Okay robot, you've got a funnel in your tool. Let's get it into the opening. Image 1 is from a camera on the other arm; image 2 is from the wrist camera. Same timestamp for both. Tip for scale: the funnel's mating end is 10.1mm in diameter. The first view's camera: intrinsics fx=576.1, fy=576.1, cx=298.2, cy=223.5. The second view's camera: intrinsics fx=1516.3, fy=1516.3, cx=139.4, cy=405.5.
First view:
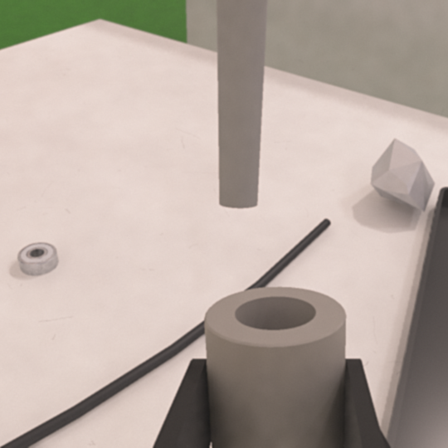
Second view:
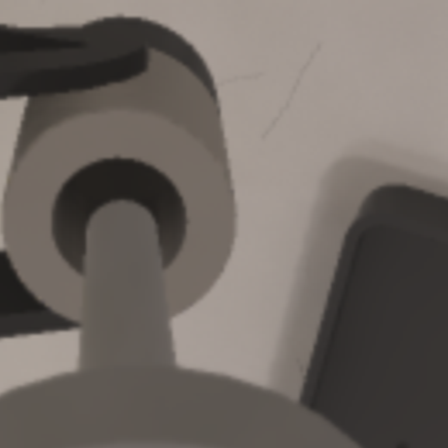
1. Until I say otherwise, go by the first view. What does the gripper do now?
Tilt the funnel's back end 3 degrees to the left, pivoting on its tip. Move the funnel 7.2 mm to the right. Then guide it straight in.
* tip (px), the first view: x=238, y=204
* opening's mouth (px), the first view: x=275, y=312
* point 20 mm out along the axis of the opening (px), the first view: x=273, y=223
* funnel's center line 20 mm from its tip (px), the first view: x=240, y=107
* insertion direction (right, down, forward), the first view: [0.01, 0.96, 0.27]
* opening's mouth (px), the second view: x=118, y=223
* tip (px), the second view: x=122, y=233
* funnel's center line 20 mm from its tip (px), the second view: x=125, y=310
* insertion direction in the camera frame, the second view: [0.00, -0.45, 0.89]
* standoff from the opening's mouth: 24.0 mm
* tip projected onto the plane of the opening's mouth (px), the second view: x=124, y=168
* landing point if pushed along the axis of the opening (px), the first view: x=242, y=309
